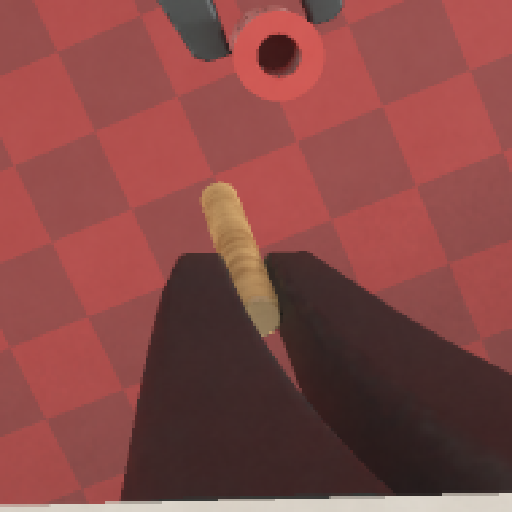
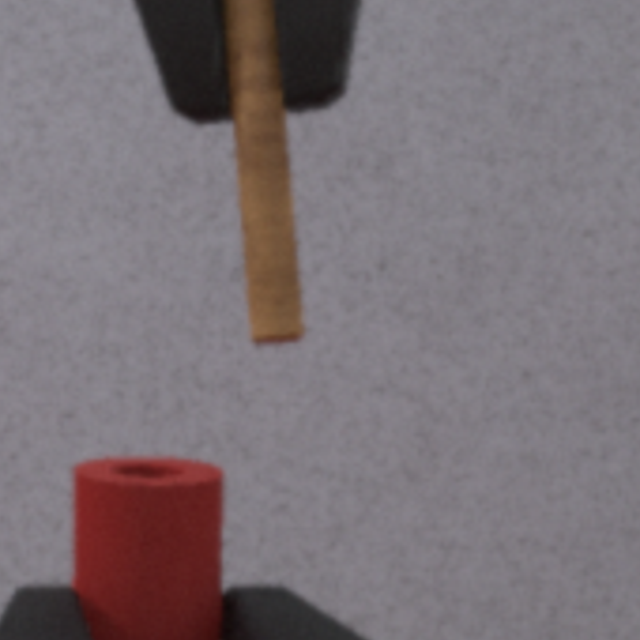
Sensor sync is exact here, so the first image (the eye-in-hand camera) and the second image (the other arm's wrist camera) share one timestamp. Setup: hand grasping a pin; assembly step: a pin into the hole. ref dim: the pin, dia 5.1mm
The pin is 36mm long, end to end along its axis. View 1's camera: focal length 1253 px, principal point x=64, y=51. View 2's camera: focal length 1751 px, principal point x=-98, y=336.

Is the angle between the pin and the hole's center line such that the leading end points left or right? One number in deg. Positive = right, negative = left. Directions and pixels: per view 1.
-7

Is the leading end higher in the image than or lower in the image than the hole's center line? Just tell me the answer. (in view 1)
Lower

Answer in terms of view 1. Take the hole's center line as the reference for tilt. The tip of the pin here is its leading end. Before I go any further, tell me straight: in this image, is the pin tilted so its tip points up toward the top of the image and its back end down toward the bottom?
Yes
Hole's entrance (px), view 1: x=278, y=56
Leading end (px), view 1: x=218, y=198
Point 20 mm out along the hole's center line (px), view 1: x=286, y=65
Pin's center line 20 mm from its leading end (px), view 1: x=240, y=259
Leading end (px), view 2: x=277, y=341
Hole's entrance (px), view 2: x=148, y=470
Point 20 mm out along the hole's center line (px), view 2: x=151, y=242
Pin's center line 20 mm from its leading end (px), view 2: x=260, y=138
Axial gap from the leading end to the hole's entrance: 9 mm
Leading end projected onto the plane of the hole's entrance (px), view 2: x=275, y=439
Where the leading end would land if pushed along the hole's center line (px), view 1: x=218, y=187
